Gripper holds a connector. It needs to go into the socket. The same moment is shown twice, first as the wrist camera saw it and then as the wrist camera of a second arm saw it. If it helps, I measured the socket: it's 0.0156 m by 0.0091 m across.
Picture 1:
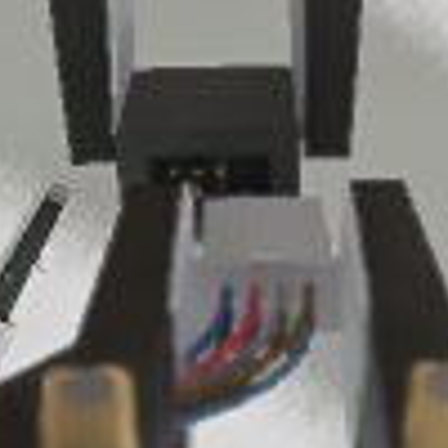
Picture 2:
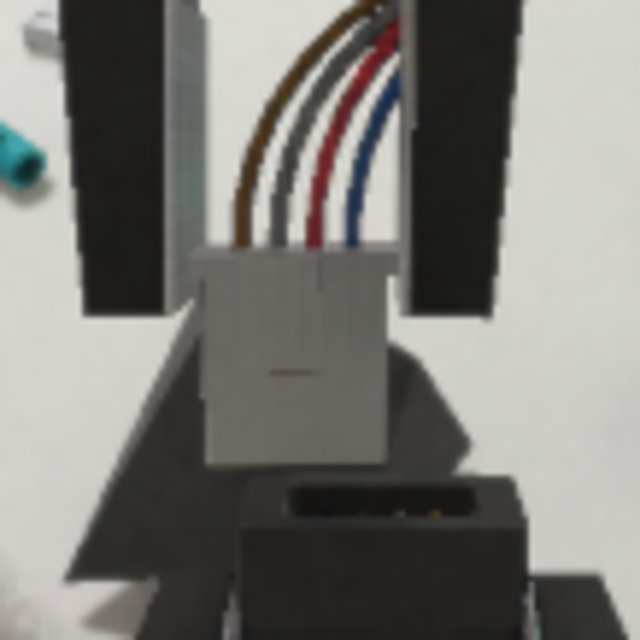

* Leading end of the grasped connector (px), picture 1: (265, 226)
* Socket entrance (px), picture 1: (209, 187)
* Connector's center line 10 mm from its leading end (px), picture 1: (267, 266)
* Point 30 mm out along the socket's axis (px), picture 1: (202, 316)
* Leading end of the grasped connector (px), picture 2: (299, 454)
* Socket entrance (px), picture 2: (381, 499)
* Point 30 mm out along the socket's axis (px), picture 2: (381, 131)
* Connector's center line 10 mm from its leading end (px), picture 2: (297, 338)
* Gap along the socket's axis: 2.8 mm
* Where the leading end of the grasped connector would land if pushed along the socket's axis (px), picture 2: (299, 486)
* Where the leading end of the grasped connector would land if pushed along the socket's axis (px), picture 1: (264, 216)
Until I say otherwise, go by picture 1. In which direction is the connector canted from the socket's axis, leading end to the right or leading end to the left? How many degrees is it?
0°
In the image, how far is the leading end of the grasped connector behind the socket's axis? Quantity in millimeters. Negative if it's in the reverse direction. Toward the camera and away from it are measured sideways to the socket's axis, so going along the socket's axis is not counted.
4.1
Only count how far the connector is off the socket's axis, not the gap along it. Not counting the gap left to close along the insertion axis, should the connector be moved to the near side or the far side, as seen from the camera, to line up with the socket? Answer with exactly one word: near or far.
near
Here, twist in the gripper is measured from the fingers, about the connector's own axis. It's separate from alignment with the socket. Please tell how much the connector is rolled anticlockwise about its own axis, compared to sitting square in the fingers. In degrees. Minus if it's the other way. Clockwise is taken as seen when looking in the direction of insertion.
0
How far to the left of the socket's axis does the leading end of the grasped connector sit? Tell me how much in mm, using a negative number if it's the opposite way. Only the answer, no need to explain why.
-7.1
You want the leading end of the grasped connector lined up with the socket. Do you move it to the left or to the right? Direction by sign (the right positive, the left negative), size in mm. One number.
-7.1
